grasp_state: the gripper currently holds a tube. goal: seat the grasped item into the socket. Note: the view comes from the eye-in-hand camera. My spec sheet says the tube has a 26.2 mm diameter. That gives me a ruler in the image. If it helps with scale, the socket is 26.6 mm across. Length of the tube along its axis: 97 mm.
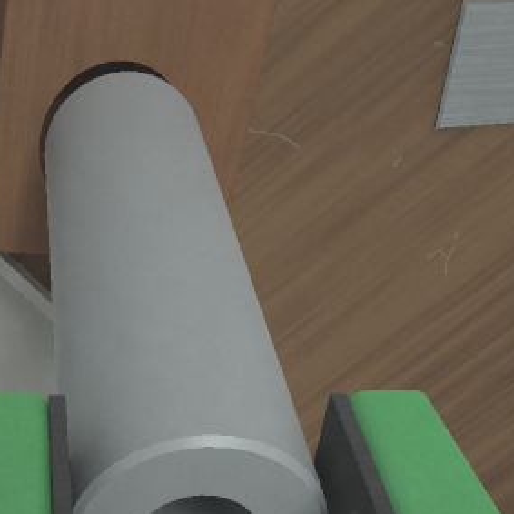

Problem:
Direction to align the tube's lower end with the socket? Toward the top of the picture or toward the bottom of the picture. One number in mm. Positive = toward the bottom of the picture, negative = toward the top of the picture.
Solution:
0
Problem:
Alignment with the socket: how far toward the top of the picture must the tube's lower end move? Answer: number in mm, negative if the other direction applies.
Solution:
0
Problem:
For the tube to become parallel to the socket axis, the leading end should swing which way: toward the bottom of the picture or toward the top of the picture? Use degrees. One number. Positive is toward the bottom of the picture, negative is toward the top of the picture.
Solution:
7
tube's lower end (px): (122, 151)
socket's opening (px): (113, 143)
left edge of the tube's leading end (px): (45, 149)
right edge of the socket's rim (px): (185, 138)
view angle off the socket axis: 24°
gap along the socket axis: 5 mm
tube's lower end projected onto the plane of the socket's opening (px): (113, 143)
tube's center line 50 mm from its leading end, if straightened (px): (242, 256)
